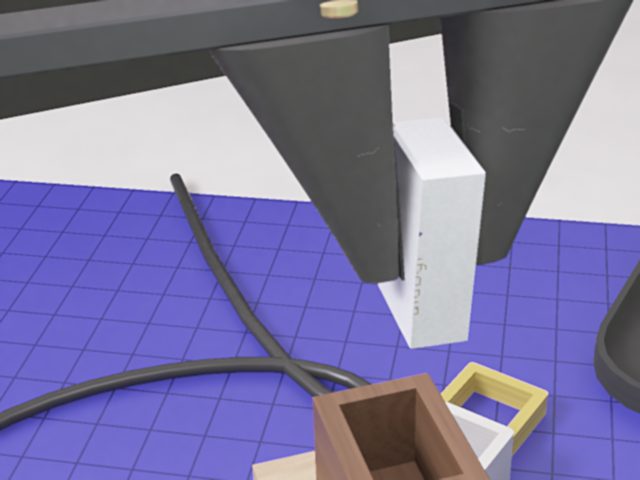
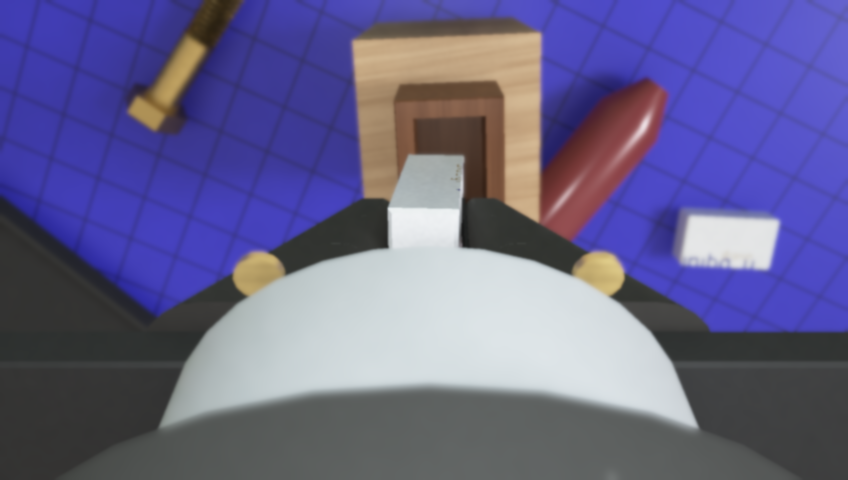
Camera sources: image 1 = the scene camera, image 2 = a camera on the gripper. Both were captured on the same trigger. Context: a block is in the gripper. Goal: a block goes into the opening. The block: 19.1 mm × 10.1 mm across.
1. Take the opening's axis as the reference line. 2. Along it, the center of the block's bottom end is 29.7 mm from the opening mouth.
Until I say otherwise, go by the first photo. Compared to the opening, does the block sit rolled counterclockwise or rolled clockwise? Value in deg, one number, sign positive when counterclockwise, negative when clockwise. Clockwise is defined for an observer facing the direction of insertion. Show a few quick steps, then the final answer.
Across its tip, its midline runs from (396, 317) to (445, 311)
Matched to the opening, that would run from (397, 318) to (444, 310)
So it's rolled about 2° clockwise
Answer: -2

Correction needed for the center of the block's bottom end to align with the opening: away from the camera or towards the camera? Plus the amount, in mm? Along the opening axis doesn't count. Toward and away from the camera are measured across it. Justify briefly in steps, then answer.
The first photo: tip at (421, 314), opening at (398, 437)
The second photo: tip at (435, 203), opening at (451, 172)
Let g be the gap along the axis, d the offset away from the first photo's camera, and s the offset to the right in the first photo
s ≈ 3.7 mm
In the first photo it looks 21.4 mm out along the axis: 0.73 g + 0.68 d - 0.01 s = 21.4
In the second photo it looks 5.8 mm out along the axis: 0.26 g + 0.9 d - 0.36 s = 5.8
Solving: g = 30.1 mm, d = -0.8 mm
Answer: Away, 0.8 mm

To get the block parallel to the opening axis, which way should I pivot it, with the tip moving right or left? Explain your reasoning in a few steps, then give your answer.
Tip at (421, 314)
30 mm back along its center line: (433, 163)
If it were straight, that would be at (424, 164)
The difference has a component of 8.8 px right
At about 6.24 px/mm, that's 8.8 / 6.24 = 1.4 mm
Its tail end leans asin(1.4 / 30) = 3° that way, so its tip points left
Answer: Right

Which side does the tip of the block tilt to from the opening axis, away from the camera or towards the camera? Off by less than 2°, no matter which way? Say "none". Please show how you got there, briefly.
If it were straight, the block would be seen about 53° from end-on
It's seen about 54° from end-on
Its tail end leans 54 - 53 = 1° away from the camera, so its tip points towards the camera
Answer: none

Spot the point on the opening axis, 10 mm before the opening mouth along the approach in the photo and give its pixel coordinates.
(399, 397)

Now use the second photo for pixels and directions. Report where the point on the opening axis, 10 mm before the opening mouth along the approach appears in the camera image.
(451, 184)

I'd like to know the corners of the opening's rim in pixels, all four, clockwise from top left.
(413, 118), (485, 115), (487, 223), (418, 225)

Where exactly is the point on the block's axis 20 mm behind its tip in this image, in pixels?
(429, 240)

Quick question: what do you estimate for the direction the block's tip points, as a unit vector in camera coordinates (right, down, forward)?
[0.07, -0.34, 0.94]

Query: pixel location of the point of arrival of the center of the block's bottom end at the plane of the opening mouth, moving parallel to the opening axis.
(436, 164)

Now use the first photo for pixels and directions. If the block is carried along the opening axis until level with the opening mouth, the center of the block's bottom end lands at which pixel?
(418, 440)

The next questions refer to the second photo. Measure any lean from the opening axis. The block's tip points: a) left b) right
b

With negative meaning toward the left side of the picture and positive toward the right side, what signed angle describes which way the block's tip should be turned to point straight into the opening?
-3°

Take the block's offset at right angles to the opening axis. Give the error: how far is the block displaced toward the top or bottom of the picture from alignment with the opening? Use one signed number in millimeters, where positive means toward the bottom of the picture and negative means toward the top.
-1.7 mm

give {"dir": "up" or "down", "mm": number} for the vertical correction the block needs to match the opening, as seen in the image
{"dir": "down", "mm": 1.7}
